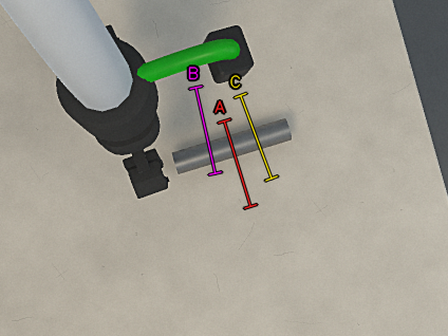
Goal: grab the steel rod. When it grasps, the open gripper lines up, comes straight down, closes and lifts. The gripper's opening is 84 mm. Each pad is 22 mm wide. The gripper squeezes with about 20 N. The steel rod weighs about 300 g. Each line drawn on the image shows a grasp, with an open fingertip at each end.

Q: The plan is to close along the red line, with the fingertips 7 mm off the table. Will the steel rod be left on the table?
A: No
